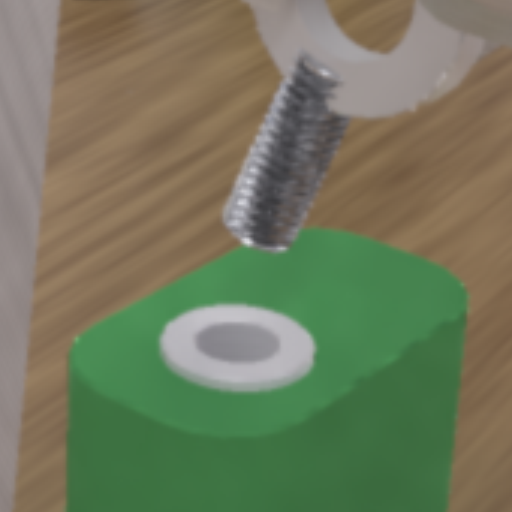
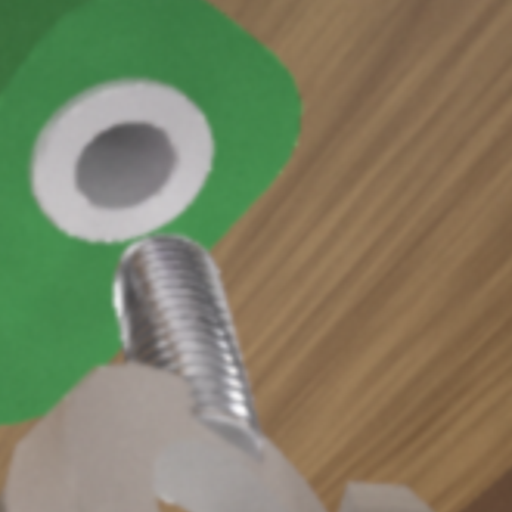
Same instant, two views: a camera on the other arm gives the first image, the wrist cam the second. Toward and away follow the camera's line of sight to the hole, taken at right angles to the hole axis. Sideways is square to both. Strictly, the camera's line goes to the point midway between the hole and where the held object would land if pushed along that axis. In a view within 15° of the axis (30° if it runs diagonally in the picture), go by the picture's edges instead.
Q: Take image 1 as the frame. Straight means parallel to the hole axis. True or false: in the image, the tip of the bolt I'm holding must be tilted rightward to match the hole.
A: True
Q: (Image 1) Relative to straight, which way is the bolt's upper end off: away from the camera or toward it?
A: Its upper end is off toward the camera.
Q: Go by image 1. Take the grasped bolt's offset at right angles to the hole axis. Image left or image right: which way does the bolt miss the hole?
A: Image right
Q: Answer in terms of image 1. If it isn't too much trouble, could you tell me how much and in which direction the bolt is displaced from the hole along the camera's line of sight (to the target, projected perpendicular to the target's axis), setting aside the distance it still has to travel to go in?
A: 3.4 mm away from the camera
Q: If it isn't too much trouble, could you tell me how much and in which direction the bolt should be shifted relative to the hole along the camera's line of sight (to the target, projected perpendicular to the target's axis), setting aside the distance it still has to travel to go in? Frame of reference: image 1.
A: 3.4 mm toward the camera
